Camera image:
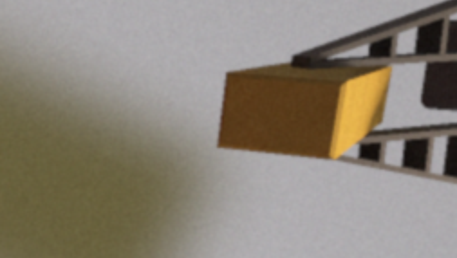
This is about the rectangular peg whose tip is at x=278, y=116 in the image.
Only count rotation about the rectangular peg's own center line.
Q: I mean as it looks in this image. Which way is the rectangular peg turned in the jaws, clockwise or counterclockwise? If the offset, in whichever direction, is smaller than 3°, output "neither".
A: Clockwise
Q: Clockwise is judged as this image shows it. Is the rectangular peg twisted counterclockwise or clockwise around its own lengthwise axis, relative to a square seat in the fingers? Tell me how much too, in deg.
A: 4° clockwise
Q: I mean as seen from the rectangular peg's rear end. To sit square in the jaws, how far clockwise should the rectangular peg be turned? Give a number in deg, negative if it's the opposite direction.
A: 4
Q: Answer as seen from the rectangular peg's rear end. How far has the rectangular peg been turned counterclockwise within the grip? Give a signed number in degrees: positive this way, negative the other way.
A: 4
